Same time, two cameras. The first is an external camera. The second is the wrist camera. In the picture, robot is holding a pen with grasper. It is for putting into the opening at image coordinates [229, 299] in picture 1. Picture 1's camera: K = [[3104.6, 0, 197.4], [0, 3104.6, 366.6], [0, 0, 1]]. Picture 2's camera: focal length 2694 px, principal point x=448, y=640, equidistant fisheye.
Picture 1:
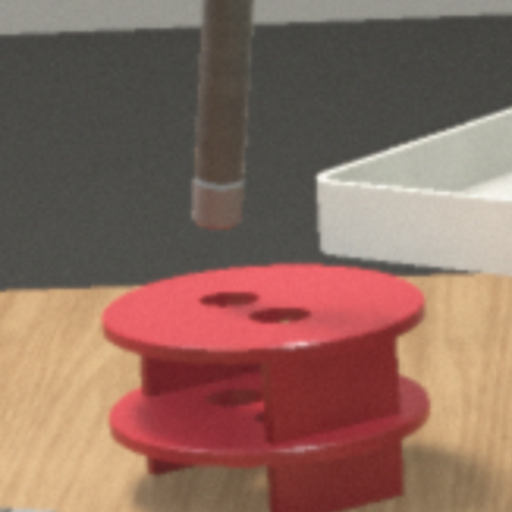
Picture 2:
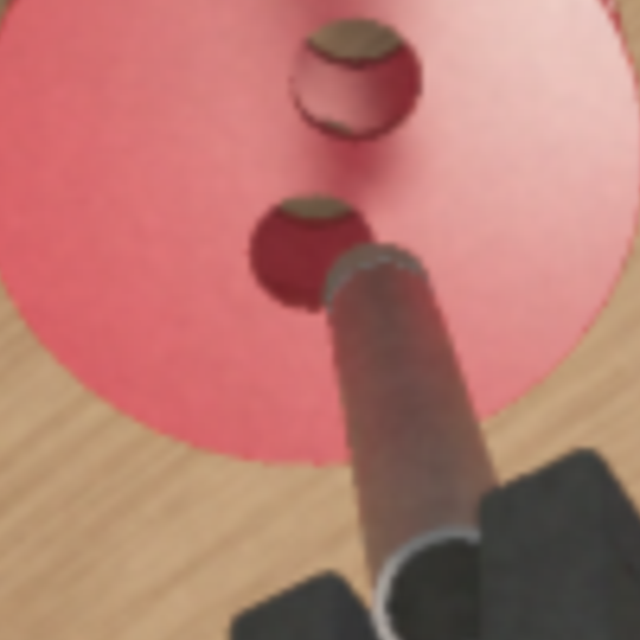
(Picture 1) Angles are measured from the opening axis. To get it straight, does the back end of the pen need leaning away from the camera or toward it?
Away from the camera

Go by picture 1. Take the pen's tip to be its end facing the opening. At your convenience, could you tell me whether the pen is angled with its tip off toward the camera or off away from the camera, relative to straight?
Away

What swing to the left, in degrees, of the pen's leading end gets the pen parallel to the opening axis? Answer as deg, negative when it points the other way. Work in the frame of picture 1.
-6

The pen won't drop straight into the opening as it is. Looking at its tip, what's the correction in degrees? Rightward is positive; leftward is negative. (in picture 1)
+6°

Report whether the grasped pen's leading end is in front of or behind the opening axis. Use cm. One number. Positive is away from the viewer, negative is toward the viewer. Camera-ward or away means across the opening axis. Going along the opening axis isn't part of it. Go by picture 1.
-0.70

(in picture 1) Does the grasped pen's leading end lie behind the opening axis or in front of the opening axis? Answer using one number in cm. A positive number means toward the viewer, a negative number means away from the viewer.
0.70

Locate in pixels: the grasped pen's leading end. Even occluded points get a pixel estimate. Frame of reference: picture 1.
x=216, y=222

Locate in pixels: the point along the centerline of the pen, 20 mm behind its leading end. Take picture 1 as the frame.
x=221, y=126

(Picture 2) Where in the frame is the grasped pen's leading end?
x=377, y=292

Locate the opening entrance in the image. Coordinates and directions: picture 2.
x=312, y=253

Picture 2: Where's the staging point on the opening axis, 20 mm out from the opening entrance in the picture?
x=309, y=343

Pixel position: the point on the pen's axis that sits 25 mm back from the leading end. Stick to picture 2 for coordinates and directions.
x=395, y=362

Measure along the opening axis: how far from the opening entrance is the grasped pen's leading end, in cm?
1.74 cm

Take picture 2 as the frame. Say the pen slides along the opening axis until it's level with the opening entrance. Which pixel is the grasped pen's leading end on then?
x=376, y=216

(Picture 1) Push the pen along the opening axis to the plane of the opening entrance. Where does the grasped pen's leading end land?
x=221, y=308

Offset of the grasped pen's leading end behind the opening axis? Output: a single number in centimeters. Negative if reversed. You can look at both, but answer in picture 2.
-0.39

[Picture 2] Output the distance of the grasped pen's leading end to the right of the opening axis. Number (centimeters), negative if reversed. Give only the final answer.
0.60

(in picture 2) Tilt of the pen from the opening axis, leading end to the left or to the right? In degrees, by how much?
3° left

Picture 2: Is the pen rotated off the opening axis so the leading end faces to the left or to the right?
left
